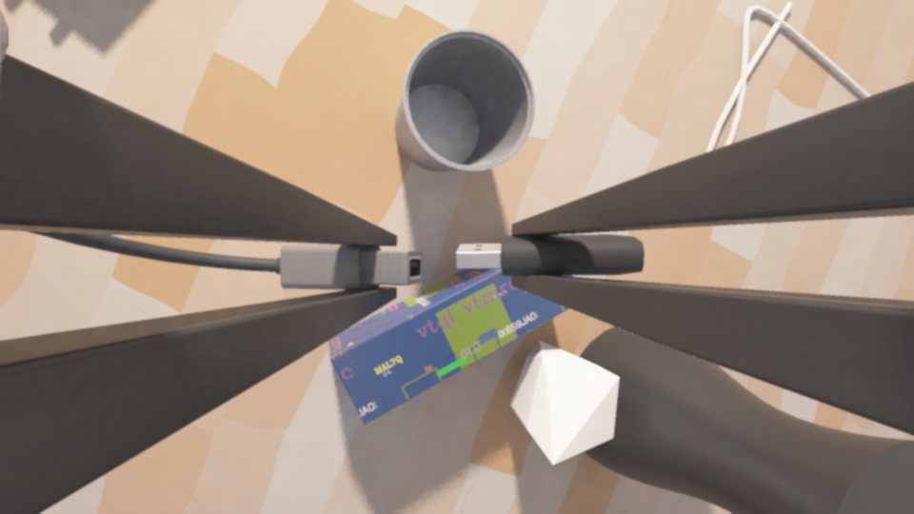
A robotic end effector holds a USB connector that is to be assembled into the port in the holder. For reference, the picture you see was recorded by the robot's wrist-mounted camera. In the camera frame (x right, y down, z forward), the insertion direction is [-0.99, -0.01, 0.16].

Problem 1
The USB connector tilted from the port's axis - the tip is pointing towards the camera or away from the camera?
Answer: Towards
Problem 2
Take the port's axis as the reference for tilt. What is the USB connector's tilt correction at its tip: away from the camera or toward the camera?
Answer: The tip needs 3° away from the camera.
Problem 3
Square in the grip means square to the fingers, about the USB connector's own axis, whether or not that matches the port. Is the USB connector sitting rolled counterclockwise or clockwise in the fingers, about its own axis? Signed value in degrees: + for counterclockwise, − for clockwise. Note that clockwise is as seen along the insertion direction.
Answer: 12
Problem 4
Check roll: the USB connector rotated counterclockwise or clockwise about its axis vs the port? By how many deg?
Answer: 12° counterclockwise
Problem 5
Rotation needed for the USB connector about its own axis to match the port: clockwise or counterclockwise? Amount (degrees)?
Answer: 12° clockwise
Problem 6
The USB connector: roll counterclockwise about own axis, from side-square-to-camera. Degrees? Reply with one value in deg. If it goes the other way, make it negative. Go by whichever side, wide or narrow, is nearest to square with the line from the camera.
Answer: 12
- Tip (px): (458, 255)
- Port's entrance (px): (415, 267)
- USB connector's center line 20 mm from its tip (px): (531, 255)
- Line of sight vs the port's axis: 76°
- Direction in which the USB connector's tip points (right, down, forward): [-0.99, 0.01, 0.11]
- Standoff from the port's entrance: 0.0117 m
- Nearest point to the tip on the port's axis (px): (457, 268)
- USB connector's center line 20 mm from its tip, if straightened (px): (531, 256)
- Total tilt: 3°
